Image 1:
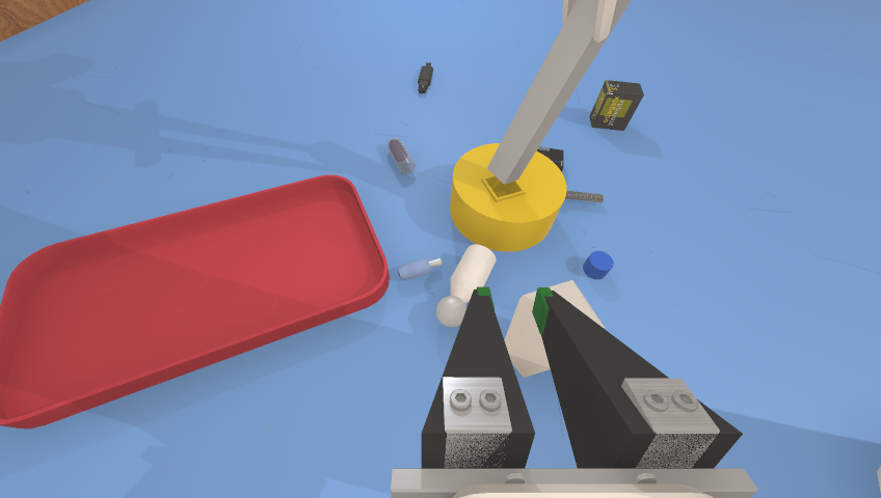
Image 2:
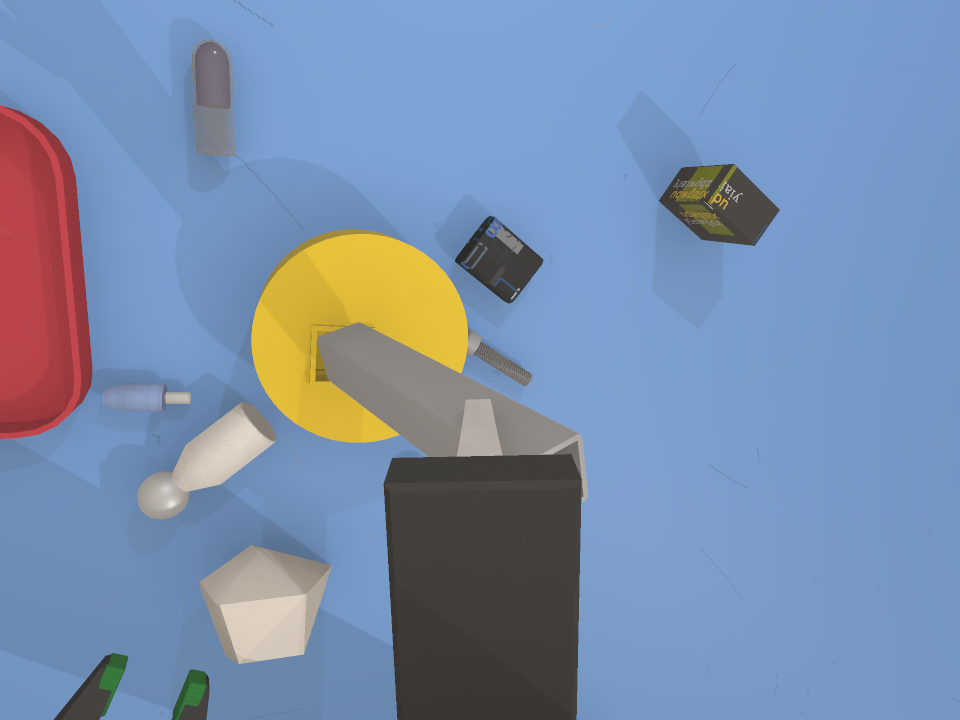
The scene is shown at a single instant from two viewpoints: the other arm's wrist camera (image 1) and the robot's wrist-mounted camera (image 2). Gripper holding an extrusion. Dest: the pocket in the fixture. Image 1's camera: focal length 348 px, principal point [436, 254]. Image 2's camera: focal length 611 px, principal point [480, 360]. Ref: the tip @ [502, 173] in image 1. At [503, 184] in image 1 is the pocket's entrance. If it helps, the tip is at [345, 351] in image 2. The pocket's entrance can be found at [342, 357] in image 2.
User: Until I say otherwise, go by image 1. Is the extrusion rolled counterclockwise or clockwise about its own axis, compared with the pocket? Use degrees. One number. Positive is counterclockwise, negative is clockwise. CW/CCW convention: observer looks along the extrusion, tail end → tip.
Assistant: +18
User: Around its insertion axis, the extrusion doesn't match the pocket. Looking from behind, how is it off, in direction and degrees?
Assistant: Counter-clockwise by 18°
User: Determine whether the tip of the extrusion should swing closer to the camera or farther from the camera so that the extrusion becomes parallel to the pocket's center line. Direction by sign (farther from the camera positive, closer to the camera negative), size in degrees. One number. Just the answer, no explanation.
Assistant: +11
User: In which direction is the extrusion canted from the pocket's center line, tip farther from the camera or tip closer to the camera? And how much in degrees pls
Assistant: closer, 11°
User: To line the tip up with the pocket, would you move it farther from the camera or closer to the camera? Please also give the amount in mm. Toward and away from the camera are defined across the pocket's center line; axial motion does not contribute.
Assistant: closer, 3.6 mm
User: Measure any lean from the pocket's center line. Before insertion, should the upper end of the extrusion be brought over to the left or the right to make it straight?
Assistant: left
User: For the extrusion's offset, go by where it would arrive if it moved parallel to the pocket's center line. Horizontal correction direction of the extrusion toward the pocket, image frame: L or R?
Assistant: R
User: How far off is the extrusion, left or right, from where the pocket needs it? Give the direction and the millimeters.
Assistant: 2.5 mm left
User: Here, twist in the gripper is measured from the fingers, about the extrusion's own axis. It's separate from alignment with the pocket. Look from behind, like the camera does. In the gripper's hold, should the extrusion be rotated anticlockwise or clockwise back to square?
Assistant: It should be rotated clockwise by 13 degrees.
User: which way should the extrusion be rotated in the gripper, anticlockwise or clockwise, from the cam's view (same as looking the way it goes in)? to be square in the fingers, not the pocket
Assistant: clockwise
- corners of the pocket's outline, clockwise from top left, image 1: [484, 179], [508, 172], [522, 190], [497, 197]
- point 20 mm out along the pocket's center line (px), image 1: [508, 165]
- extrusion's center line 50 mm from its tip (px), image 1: [536, 115]
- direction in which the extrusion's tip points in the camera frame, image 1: [-0.32, 0.63, 0.71]
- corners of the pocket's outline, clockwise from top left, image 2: [317, 330], [370, 333], [367, 382], [315, 381]
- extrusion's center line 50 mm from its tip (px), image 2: [401, 386]
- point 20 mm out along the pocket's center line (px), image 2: [346, 369]
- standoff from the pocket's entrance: 7.8 mm
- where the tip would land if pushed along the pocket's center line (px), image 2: [343, 347]
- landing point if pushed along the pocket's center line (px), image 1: [501, 181]
